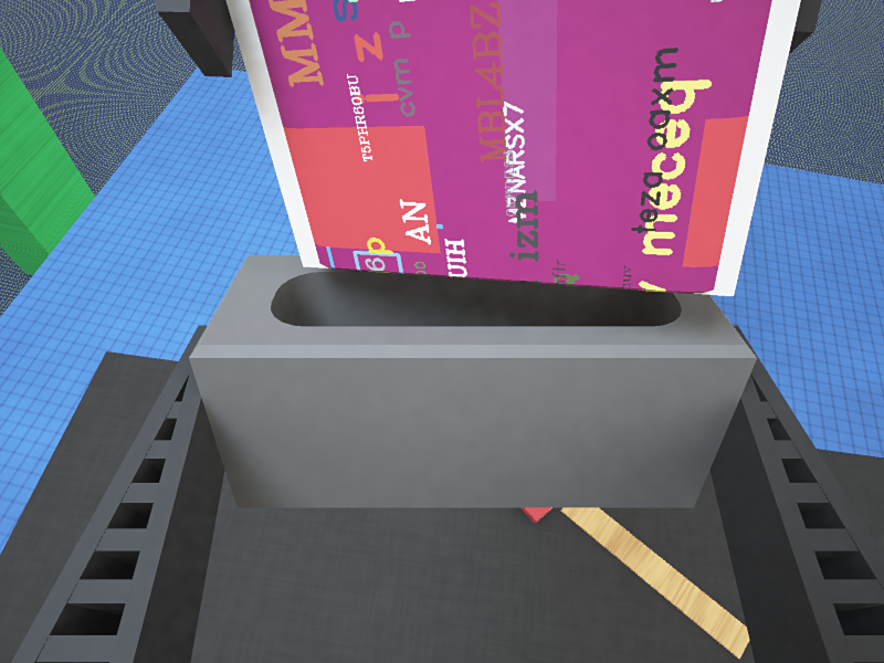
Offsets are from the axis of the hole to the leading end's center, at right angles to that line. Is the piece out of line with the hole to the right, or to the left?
right
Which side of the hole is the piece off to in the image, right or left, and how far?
Right, 5 mm
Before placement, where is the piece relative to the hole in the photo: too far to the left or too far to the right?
It's too far to the right.
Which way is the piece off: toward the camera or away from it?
Away from the camera, 1 mm.
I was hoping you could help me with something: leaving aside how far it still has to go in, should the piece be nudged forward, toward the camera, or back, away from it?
forward
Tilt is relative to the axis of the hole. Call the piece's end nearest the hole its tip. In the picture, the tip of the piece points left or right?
right
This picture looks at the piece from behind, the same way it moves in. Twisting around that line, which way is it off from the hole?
Clockwise.
